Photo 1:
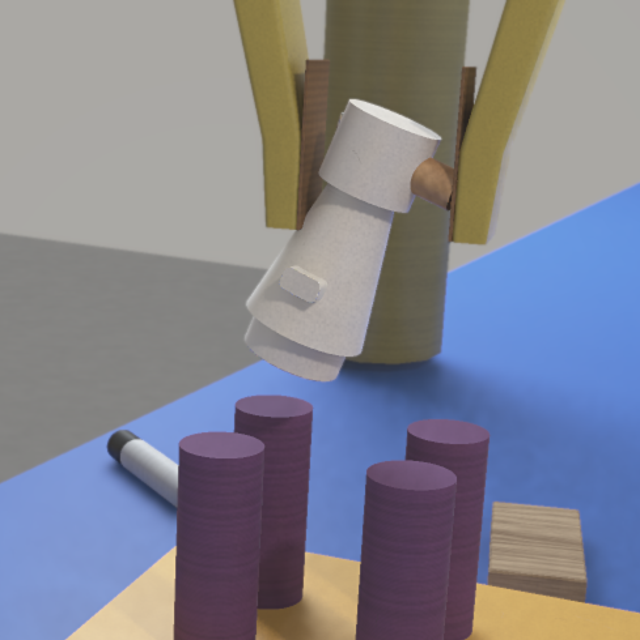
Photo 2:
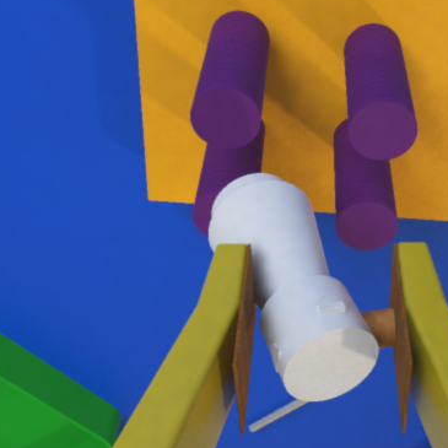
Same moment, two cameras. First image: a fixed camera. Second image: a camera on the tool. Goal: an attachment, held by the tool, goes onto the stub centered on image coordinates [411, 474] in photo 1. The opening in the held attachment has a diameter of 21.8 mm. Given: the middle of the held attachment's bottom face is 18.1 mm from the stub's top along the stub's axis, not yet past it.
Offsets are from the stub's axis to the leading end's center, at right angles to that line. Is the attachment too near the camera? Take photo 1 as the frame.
No
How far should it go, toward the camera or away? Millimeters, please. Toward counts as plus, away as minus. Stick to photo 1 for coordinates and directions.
+28 mm
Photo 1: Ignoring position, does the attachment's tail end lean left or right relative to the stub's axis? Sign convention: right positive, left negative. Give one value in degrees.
+20
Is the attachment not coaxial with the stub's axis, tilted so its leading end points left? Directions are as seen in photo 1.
Yes
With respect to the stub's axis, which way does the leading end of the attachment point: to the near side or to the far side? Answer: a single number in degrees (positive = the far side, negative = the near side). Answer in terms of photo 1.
+3
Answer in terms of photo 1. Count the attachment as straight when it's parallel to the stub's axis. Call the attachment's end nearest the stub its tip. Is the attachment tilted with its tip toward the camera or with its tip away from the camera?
It's tilted 3° with its tip away from the camera.
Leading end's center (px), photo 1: [290, 357]
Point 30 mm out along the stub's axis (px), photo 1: [421, 345]
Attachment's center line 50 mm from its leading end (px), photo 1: [374, 167]
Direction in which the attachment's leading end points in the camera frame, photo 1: [-0.37, 0.87, 0.32]
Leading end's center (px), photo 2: [253, 208]
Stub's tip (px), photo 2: [367, 227]
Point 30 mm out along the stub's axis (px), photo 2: [372, 292]
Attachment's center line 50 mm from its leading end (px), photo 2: [313, 328]
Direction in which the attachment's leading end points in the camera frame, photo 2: [-0.37, -0.58, 0.73]
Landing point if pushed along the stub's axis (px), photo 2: [257, 171]
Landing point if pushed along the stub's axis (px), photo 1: [286, 429]
